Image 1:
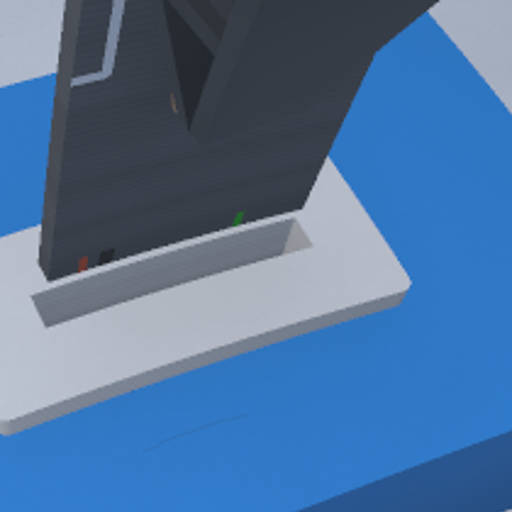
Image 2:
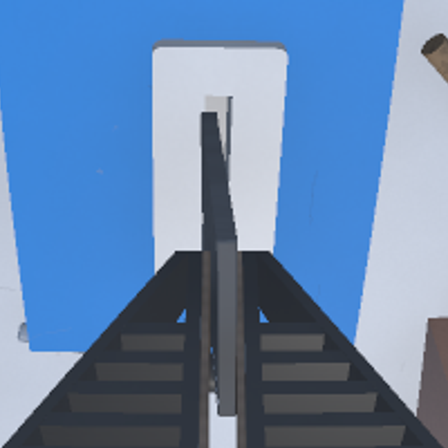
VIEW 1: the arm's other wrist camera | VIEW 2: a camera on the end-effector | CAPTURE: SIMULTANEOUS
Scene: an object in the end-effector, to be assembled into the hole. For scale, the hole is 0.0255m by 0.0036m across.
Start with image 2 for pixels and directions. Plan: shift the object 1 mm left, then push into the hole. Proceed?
No. That move goes the wrong way. Swing the object's back end 2 deg left and 3 deg farther from the camera, pivoting on its leading end. Move the object 1 mm right. Then slide it straight in.
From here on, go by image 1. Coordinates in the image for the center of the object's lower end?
(175, 233)
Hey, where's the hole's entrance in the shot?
(176, 267)
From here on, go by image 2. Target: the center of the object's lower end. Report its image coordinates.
(209, 191)
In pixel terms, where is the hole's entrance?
(216, 178)
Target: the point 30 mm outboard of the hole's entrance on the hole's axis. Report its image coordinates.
(223, 313)
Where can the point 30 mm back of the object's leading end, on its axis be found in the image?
(225, 324)
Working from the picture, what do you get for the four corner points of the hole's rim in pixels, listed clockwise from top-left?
(205, 95), (232, 96), (226, 252), (201, 252)
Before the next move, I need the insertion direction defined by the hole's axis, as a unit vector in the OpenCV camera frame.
[-0.03, -0.64, 0.77]
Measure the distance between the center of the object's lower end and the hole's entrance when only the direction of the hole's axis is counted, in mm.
4 mm
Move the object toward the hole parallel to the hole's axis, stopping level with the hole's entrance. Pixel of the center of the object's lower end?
(208, 178)
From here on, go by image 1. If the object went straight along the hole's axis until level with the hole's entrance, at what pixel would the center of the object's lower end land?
(171, 259)
